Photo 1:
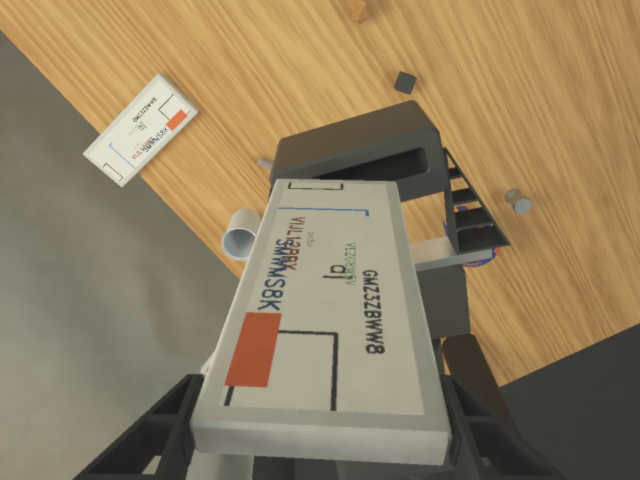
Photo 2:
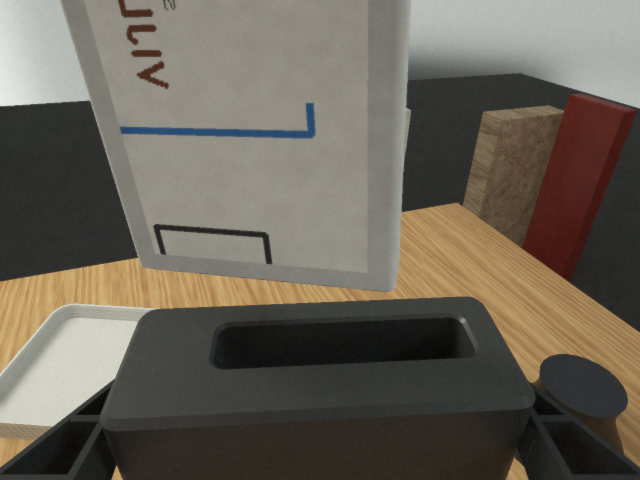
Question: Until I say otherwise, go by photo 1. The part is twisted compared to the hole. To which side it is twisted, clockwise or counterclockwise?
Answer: Clockwise

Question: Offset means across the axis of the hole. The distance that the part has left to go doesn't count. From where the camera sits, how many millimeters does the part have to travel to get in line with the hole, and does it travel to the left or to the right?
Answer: 17 mm, to the right

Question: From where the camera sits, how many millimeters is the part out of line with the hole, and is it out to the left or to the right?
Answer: 17 mm, to the left

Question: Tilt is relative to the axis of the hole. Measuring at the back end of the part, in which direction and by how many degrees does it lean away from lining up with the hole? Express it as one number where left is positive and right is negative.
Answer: +3°

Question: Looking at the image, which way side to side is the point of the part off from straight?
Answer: Right
